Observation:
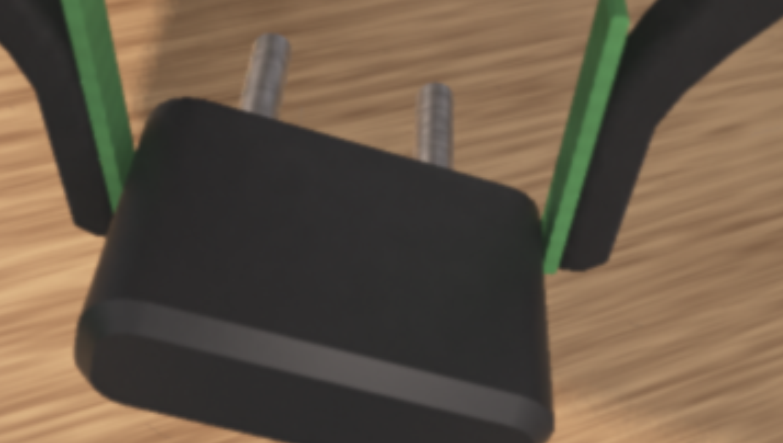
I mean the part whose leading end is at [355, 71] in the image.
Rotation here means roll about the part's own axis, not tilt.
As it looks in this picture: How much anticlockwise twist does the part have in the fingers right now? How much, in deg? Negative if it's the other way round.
-15.8
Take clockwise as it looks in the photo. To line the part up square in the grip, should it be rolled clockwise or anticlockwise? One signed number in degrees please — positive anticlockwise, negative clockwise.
15.8
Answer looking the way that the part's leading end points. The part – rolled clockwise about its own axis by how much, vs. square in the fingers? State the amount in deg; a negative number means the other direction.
15.8
